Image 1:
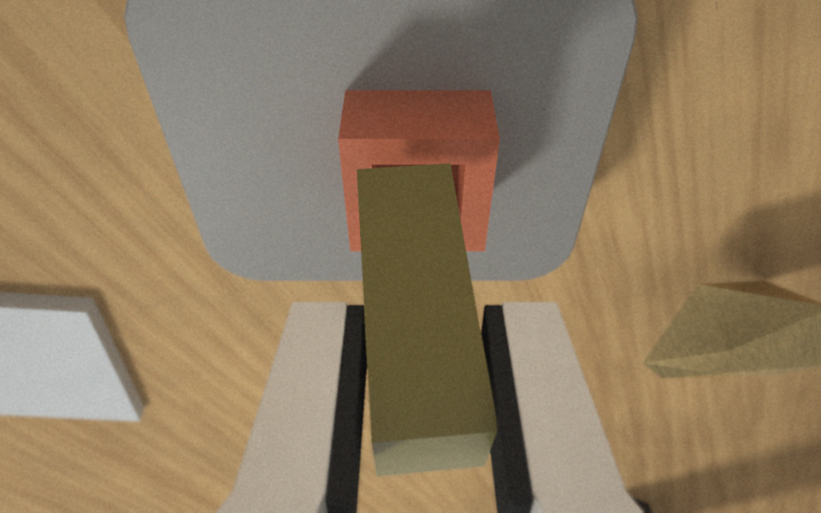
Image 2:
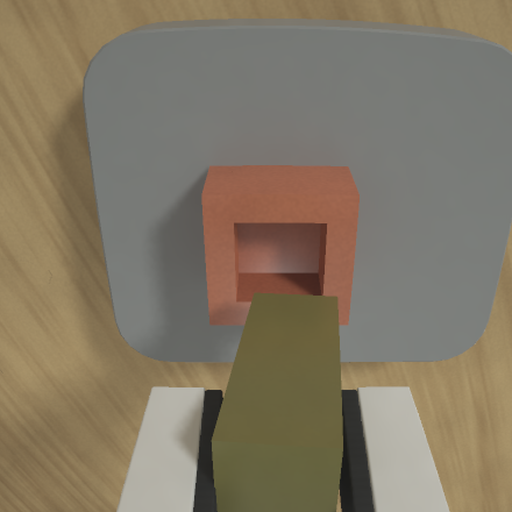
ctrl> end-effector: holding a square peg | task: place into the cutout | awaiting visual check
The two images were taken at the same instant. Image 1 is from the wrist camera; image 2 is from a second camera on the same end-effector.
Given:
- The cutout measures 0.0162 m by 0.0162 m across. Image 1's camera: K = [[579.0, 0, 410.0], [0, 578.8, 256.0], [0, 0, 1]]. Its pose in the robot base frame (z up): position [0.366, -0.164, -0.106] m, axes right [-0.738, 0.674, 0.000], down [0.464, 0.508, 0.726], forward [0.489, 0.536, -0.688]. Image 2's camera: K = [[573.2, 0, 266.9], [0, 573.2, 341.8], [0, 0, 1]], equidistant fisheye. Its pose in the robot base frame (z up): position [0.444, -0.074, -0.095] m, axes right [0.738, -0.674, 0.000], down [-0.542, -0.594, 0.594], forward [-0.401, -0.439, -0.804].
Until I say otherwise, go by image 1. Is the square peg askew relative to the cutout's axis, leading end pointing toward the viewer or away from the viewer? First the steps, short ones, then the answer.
If it were straight, the square peg would be seen about 41° from end-on
It's seen about 50° from end-on
Its back end leans 50 - 41 = 9° away from the viewer, so its leading end points toward the viewer
=> toward

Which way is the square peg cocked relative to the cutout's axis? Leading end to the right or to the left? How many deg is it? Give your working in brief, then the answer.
Leading end at x=403, y=197
30 mm back along its center line: x=423, y=369
If it were straight, that would be at x=401, y=353
The difference has a component of 21.4 px to the right
At about 7.76 px/mm, that's 21.4 / 7.76 = 2.8 mm
Its back end leans asin(2.8 / 30) = 5° that way, so its leading end points to the left
=> left, 5 degrees

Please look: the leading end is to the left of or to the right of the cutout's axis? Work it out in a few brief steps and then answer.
Leading end at x=403, y=197, cutout at x=418, y=200
Gap along the axis ≈ 9.1 mm
Pushed straight in, it lands at x=404, y=162
Its miss has a component of 13.9 px to the left
Scale that way ≈ 5.63 px/mm
Offset = 13.9 / 5.63 = 2.5 mm
=> left

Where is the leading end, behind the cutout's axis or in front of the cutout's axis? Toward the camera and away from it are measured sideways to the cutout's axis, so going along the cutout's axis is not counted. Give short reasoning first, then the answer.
Image 1: leading end at x=403, y=197, cutout at x=418, y=200
Image 2: leading end at x=294, y=331, cutout at x=280, y=263
Let g be the gap along the axis, d the offset away from image 1's camera, and s the offset to the right in image 1
s ≈ -2.5 mm
In image 1 it looks -0.6 mm out along the axis: 0.66 g + 0.75 d + 0.01 s = -0.6
In image 2 it looks 12.0 mm out along the axis: 0.48 g - 0.88 d - 0.04 s = 12.0
Solving: g = 8.9 mm, d = -8.6 mm
=> in front
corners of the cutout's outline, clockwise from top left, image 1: x=371, y=164, x=465, y=164, x=459, y=232, x=375, y=232
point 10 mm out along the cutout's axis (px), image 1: x=418, y=238
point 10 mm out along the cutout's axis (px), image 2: x=281, y=292
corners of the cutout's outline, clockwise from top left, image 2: x=233, y=222, x=327, y=223, x=322, y=301, x=236, y=301
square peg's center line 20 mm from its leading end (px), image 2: x=287, y=393
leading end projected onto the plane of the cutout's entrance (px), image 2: x=292, y=303
